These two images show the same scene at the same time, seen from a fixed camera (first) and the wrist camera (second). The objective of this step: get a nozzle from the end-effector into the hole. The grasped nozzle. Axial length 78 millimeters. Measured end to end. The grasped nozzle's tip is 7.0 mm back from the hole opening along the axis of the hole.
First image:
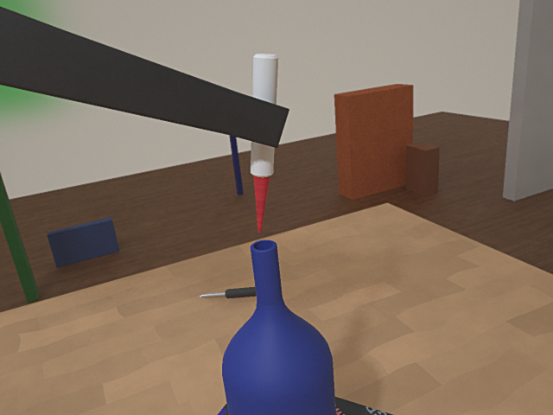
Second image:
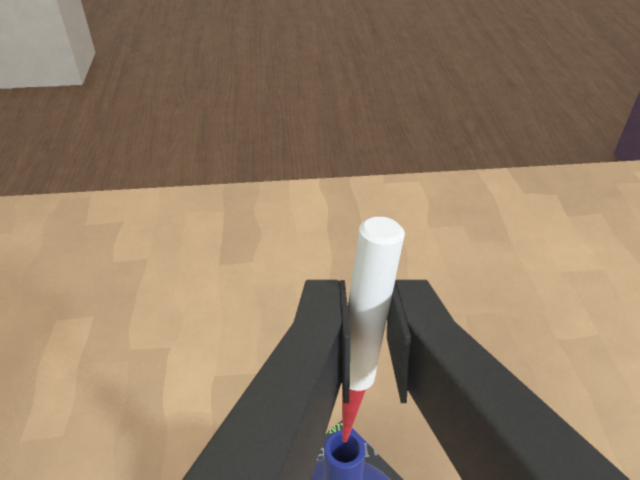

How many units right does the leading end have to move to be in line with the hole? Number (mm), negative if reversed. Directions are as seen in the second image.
0.2
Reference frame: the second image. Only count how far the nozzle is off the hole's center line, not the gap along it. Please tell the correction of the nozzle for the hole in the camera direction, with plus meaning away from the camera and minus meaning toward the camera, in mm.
+1.0 mm
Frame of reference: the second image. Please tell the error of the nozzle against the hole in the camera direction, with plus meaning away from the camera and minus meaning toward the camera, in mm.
-1.0 mm
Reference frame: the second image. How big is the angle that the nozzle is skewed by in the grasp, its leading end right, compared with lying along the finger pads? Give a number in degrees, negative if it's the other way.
-5
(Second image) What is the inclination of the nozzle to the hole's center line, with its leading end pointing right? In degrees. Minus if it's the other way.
-4
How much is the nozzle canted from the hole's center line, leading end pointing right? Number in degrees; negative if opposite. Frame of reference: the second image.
-4
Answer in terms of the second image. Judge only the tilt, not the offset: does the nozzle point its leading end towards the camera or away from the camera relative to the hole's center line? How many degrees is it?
Towards, 7 degrees
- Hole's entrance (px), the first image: (263,245)
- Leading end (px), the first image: (259,231)
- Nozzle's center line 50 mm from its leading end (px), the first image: (263,124)
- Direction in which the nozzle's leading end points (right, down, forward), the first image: [-0.05, 0.92, 0.39]
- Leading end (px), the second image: (344,439)
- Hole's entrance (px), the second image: (344,448)
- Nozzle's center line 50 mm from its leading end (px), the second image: (366,318)
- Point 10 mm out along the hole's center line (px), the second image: (345,431)
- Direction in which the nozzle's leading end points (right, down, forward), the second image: [-0.08, 0.80, 0.60]
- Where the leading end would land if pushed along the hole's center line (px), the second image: (344,451)
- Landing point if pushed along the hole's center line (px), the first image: (261,245)
